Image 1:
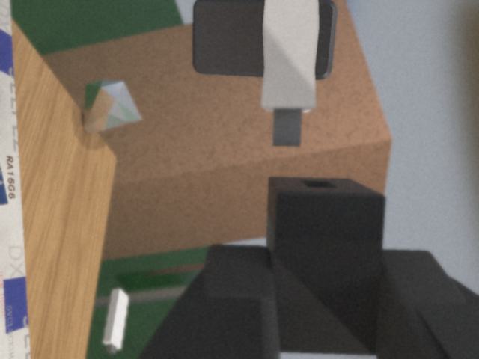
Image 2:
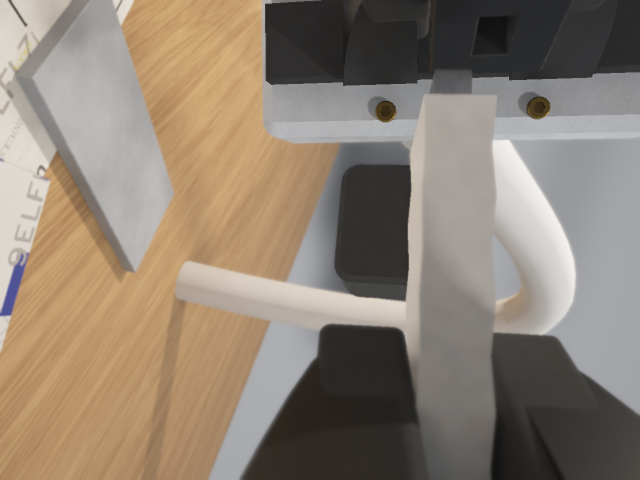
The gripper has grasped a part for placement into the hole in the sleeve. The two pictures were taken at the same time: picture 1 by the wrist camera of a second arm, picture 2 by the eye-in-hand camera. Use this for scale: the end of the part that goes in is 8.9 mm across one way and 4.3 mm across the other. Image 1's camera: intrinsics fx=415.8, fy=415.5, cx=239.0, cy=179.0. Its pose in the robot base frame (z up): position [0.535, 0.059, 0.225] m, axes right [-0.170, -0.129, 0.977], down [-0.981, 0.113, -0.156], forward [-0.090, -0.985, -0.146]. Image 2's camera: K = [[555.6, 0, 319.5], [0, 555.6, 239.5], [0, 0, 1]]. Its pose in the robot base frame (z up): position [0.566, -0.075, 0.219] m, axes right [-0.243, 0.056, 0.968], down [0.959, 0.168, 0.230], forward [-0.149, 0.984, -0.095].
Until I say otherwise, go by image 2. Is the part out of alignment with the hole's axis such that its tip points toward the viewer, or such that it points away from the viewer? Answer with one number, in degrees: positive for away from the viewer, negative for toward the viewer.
-0.4
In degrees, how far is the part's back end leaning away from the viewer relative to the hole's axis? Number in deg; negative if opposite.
+0.4
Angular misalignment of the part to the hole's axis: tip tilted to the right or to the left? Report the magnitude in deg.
right, 0.6°
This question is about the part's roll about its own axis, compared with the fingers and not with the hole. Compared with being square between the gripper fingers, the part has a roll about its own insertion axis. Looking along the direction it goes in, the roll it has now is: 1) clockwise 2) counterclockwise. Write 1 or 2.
2
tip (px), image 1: (286, 145)
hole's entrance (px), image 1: (318, 183)
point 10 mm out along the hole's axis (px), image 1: (321, 122)
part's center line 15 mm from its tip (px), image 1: (289, 50)
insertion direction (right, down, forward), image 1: [-0.03, 0.99, 0.12]
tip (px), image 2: (448, 84)
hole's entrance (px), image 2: (493, 37)
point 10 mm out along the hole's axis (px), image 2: (494, 113)
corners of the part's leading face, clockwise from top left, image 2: (435, 68), (470, 69), (459, 98), (427, 98)
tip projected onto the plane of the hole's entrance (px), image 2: (448, 38)
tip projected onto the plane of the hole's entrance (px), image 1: (284, 182)
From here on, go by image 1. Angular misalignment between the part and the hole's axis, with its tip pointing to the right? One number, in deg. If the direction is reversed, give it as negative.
+0.5
